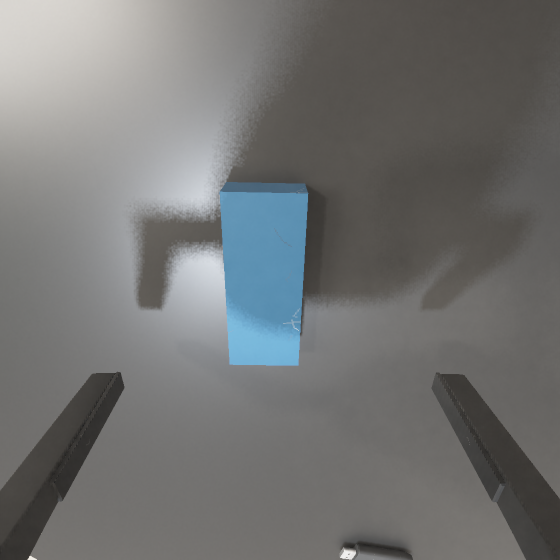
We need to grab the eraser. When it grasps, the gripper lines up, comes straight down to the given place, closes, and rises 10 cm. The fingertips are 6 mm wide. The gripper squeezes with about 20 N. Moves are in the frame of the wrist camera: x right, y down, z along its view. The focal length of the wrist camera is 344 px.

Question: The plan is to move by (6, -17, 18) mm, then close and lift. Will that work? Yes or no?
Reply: Yes

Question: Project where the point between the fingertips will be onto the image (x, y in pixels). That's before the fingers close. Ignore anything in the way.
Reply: (295, 315)

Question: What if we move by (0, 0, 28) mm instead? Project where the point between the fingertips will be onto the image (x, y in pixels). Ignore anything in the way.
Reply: (278, 358)
